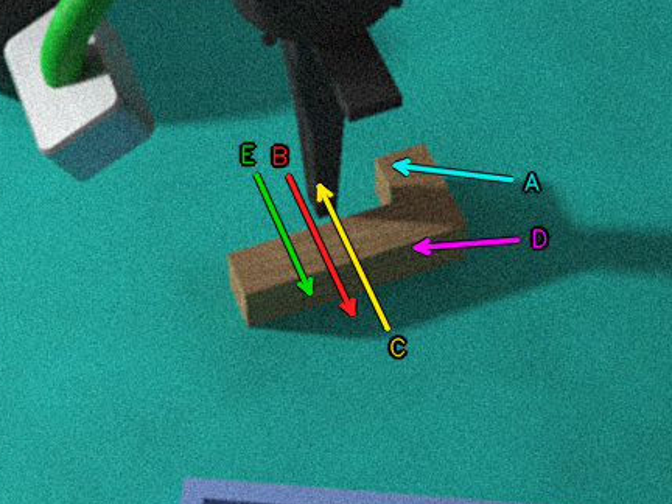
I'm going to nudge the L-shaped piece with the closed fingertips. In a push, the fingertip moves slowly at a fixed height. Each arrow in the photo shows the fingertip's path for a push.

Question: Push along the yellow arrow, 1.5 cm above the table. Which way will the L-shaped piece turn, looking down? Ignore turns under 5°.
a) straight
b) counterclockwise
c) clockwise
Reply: c
